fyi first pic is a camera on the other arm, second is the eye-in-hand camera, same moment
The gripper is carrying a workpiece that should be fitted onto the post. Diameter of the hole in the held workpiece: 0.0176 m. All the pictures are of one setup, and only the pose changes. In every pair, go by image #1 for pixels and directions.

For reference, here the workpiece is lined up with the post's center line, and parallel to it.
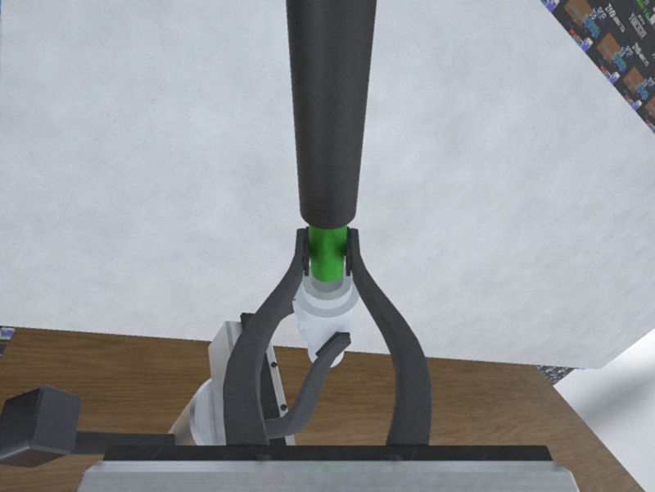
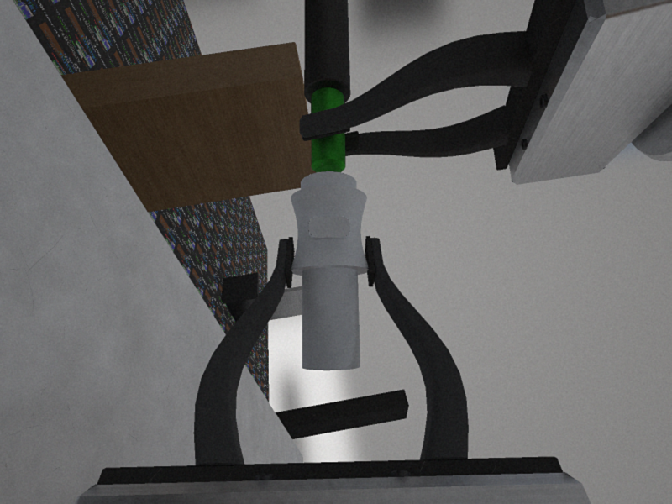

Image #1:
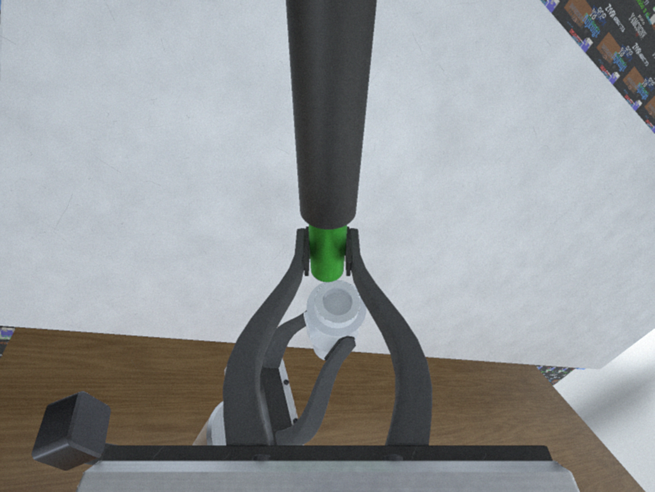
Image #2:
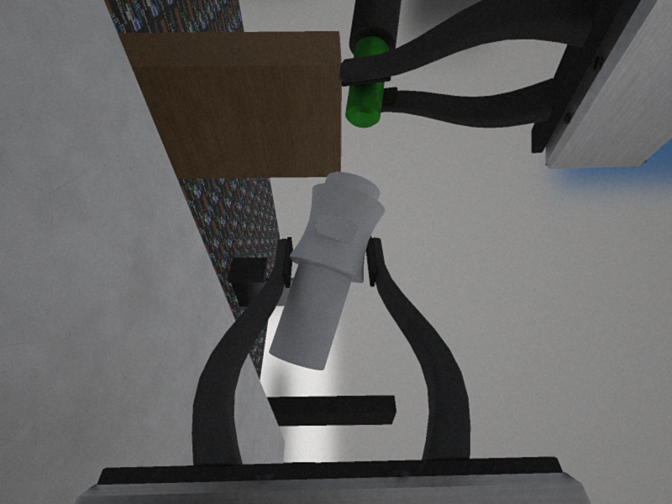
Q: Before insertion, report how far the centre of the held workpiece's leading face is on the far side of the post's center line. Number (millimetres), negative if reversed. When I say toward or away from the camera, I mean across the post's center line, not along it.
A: 2.3
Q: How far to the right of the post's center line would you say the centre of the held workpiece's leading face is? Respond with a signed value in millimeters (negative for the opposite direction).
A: 6.4

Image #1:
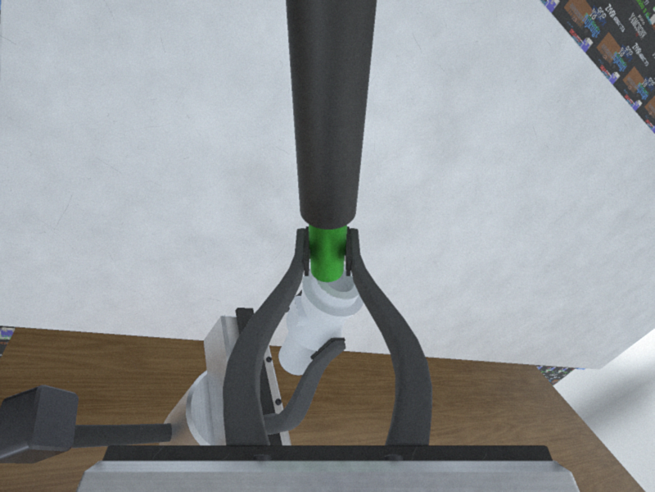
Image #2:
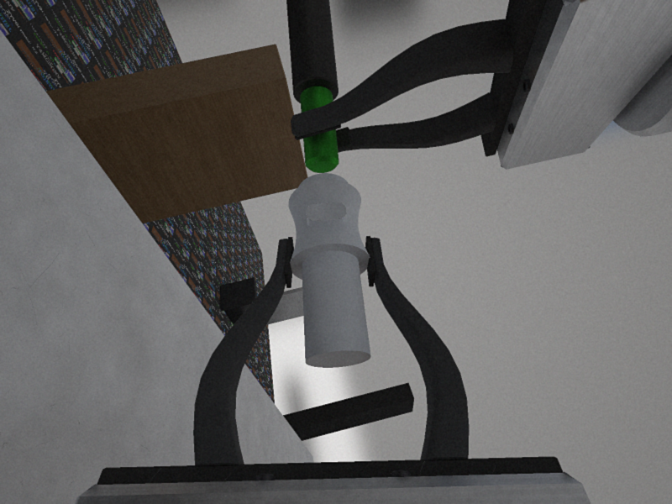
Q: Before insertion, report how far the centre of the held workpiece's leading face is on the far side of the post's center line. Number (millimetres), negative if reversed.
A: 2.7
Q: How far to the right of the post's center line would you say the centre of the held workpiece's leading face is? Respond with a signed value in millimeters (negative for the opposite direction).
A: 6.5
